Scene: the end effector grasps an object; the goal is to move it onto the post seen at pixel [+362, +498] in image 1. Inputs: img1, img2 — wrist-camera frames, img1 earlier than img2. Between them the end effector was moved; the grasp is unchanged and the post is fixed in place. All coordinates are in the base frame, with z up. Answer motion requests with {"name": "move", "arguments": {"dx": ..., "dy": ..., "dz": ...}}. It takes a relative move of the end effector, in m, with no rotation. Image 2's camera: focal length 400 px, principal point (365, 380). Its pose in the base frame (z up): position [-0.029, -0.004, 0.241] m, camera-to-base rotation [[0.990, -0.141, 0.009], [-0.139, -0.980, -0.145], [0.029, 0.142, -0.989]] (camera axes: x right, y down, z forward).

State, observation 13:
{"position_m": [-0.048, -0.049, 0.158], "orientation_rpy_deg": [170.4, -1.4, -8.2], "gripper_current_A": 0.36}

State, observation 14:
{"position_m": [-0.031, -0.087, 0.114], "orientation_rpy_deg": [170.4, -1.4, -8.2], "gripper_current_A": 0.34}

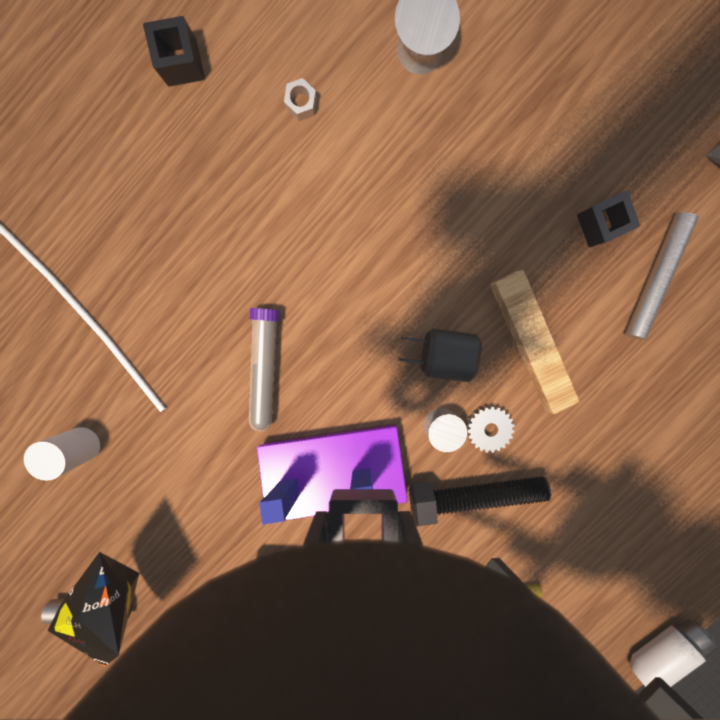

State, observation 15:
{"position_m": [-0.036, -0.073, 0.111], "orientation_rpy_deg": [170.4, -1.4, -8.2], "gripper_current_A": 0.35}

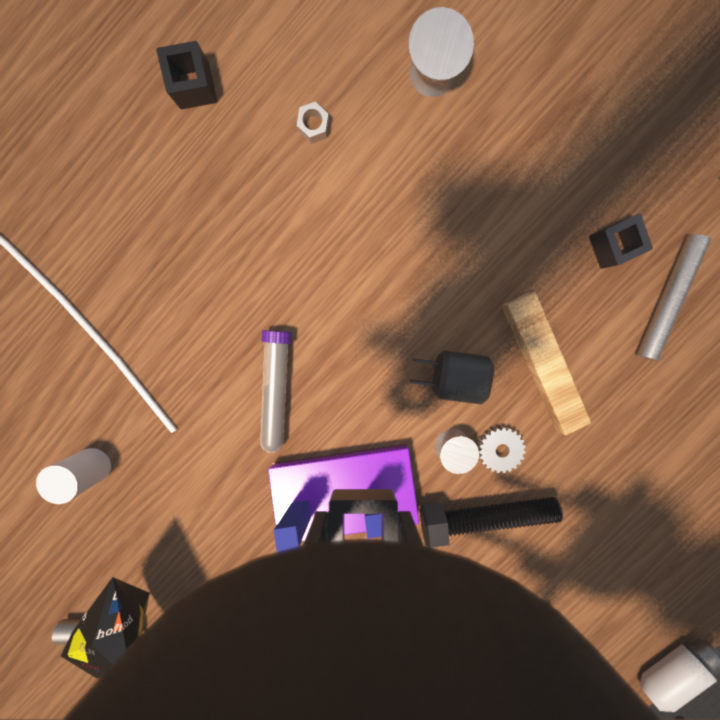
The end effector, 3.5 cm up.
{"name": "move", "arguments": {"dx": 0.000, "dy": 0.000, "dz": 0.035}}

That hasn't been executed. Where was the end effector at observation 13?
[-0.048, -0.049, 0.158]
